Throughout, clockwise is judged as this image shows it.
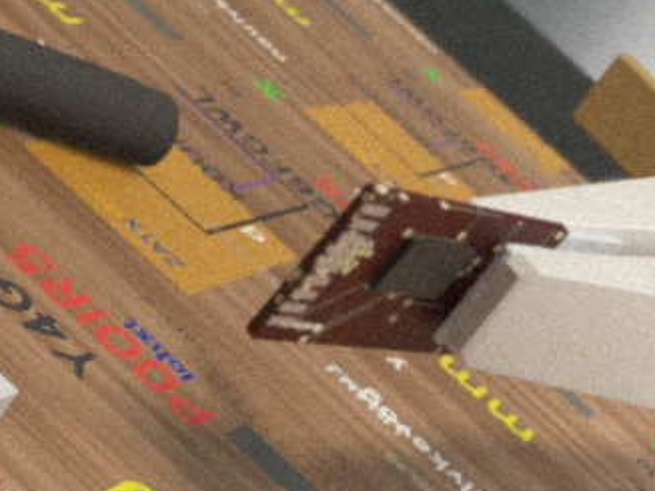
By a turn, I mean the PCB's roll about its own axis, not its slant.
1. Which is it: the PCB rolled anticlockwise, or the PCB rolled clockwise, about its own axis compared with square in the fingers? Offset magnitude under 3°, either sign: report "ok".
clockwise
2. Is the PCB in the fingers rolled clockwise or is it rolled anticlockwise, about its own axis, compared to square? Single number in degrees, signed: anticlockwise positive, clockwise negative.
-4.3
